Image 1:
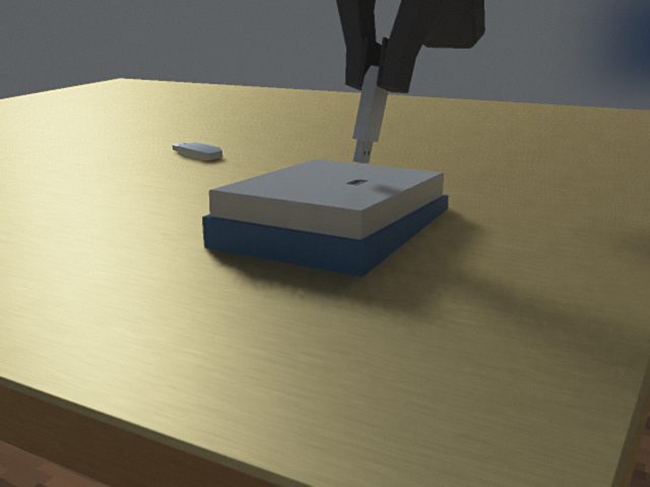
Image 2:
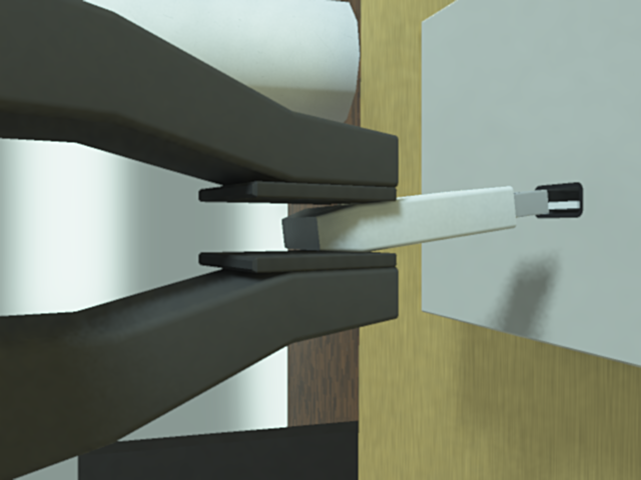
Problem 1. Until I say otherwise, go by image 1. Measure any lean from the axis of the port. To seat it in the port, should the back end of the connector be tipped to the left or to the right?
left
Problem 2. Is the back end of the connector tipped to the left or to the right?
right
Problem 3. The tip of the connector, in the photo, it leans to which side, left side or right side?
left
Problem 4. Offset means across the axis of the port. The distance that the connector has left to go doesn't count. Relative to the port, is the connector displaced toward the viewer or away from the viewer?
Away from the viewer
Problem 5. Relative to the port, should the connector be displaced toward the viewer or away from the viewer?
Toward the viewer
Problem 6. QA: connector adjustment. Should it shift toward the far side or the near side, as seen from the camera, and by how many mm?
Near side, 2.3 mm
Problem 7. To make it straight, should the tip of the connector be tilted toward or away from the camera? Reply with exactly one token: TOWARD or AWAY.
AWAY
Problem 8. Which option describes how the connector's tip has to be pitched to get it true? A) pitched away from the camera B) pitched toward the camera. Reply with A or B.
A
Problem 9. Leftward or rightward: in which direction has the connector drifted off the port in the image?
Rightward
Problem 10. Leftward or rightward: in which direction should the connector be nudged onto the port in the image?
Leftward
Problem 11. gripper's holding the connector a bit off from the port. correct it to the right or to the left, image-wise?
to the left
